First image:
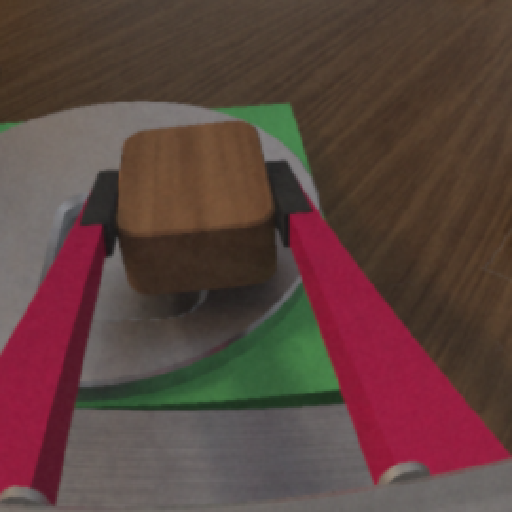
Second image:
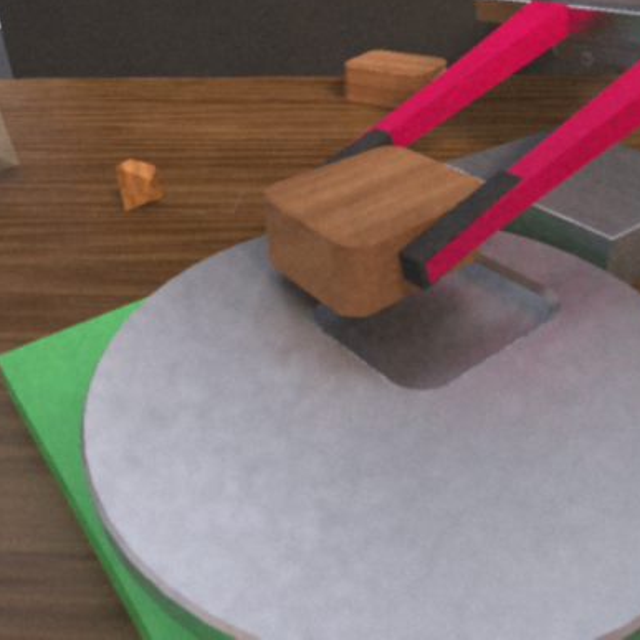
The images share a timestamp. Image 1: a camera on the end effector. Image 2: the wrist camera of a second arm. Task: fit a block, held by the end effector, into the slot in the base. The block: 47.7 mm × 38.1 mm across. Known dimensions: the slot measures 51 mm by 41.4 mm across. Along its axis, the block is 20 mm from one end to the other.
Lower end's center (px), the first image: [199, 230]
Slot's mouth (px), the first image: [124, 247]
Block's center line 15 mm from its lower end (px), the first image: [193, 186]
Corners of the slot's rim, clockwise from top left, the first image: [65, 197], [196, 189], [201, 310], [38, 317]
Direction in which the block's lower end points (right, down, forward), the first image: [0.07, 0.87, 0.49]
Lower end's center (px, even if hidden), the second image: [374, 256]
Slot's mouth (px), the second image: [432, 304]
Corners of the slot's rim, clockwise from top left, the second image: [299, 305], [442, 239], [567, 302], [418, 395]
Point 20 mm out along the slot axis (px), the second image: [437, 232]
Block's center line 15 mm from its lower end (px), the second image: [375, 205]
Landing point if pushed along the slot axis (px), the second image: [374, 269]
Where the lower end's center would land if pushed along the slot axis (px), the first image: [200, 242]
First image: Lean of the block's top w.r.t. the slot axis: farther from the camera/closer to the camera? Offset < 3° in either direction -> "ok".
ok
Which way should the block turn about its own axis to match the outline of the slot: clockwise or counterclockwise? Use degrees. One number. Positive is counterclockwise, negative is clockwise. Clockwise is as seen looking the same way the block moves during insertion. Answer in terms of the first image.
-0.7
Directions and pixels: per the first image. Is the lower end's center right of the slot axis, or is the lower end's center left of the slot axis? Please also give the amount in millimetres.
21.2 mm right
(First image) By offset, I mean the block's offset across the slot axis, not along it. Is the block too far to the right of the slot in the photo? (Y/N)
Y
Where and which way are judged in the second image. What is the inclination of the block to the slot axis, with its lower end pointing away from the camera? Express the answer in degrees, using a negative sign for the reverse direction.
1.6
